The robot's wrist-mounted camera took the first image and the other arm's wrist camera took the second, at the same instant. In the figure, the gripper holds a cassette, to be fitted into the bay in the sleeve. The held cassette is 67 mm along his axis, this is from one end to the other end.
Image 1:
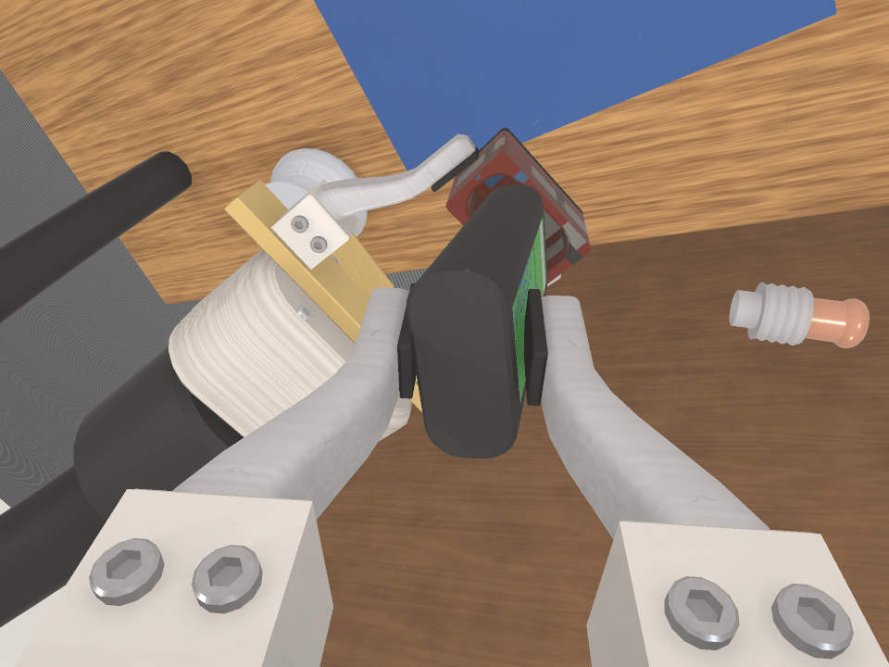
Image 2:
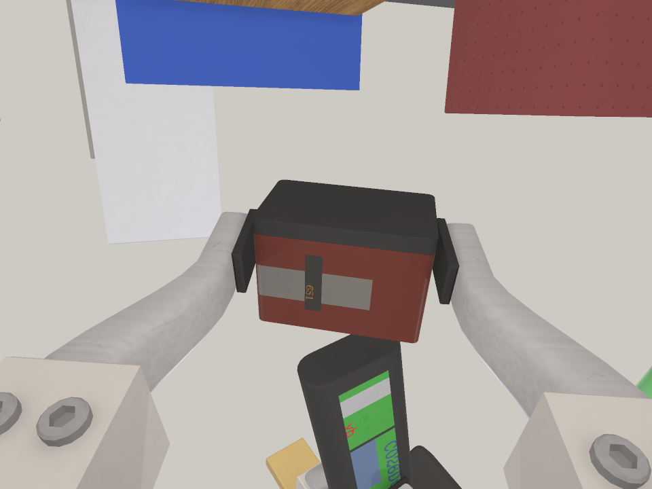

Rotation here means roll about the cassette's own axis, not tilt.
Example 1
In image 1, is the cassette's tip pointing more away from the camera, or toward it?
Away
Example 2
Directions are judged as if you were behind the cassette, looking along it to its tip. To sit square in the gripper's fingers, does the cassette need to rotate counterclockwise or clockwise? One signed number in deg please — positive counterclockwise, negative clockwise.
-9
